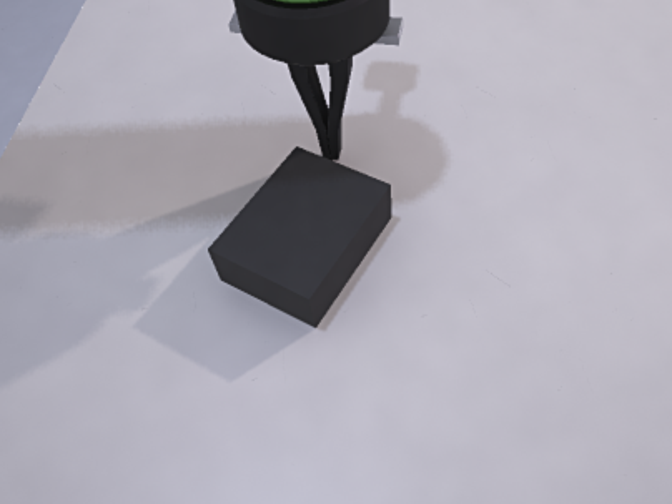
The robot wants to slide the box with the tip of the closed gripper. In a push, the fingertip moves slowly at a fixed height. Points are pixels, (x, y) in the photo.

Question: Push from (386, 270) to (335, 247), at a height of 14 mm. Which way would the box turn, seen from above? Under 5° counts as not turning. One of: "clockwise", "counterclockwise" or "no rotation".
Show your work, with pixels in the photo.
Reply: In the photo, it goes mostly left.
The center of mass is at (305, 232).
The push's line passes through the center of mass.
Pushing left, through the center of mass, slides it with almost no turn.
Answer: no rotation
